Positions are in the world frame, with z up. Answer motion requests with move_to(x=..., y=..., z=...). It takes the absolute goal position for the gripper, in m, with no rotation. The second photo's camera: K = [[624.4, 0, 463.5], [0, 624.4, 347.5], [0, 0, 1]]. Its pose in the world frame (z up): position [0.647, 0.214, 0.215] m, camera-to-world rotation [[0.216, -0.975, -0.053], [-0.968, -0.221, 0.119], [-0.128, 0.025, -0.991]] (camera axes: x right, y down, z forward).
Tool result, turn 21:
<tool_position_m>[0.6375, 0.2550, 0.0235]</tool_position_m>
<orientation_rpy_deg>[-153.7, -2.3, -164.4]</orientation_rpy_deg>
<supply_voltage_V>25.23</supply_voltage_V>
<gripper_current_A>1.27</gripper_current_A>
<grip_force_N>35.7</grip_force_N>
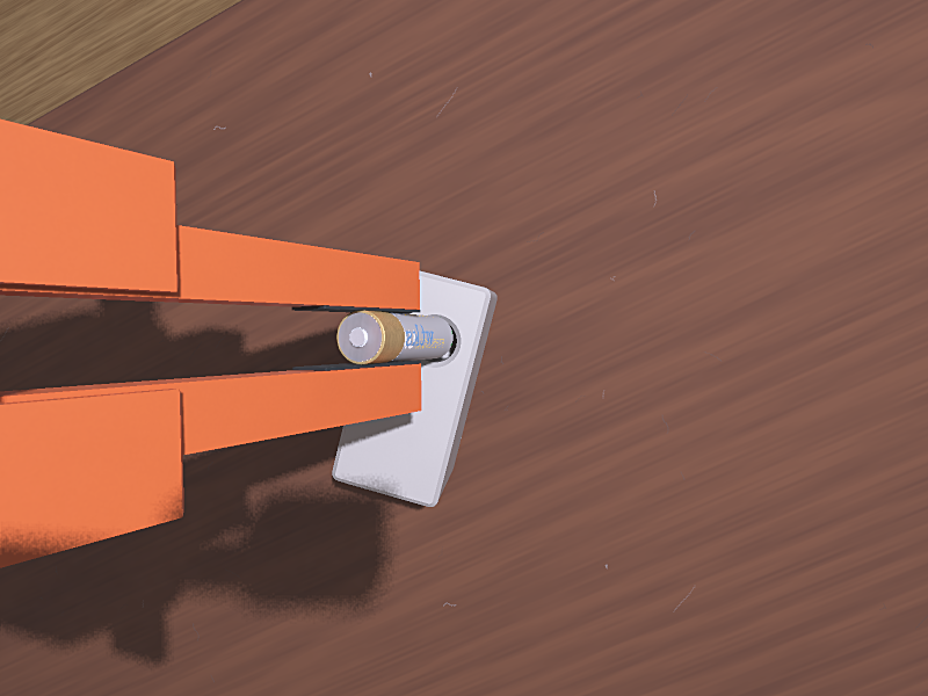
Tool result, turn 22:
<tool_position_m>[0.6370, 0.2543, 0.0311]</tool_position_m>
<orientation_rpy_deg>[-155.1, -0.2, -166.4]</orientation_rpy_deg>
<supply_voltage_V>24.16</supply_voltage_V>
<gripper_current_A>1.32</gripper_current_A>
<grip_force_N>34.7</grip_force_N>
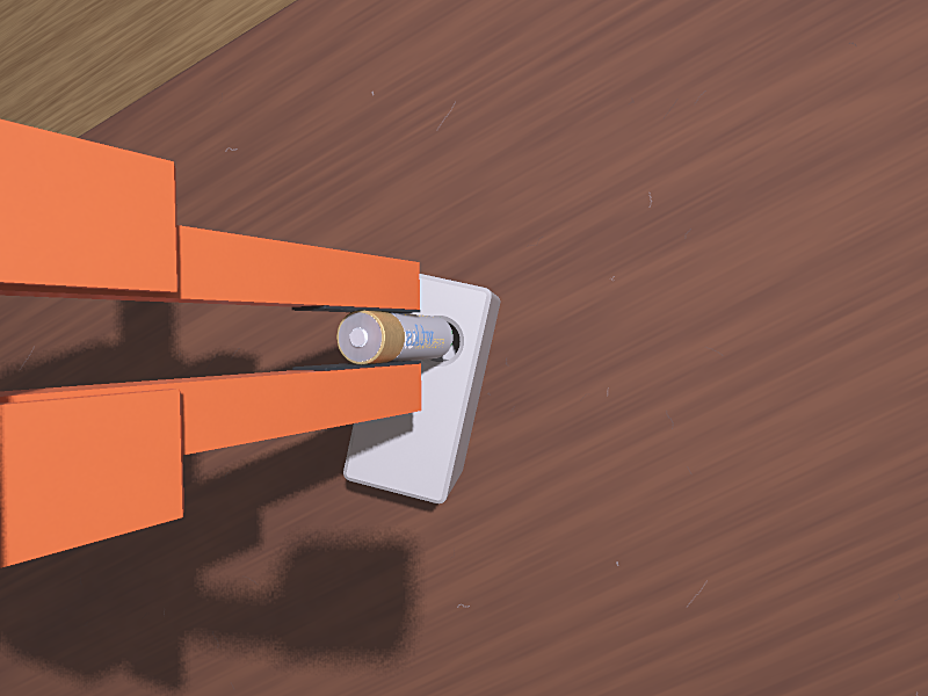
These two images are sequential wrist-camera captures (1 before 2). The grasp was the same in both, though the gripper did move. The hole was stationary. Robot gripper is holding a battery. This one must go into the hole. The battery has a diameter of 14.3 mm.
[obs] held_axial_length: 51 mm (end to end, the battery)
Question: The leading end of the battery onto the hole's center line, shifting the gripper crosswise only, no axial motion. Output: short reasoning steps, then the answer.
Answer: Now at [0.6370, 0.2543, 0.0311]
Move by [-0.0014, -0.0002, 0.0000]
x: 0.6370 - 0.0014 = 0.6356
y: 0.2543 - 0.0002 = 0.2541
z: 0.0311 + 0.0000 = 0.0311
Final answer: move_to(x=0.6356, y=0.2541, z=0.0311)
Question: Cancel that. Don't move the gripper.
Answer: move_to(x=0.6370, y=0.2543, z=0.0311)
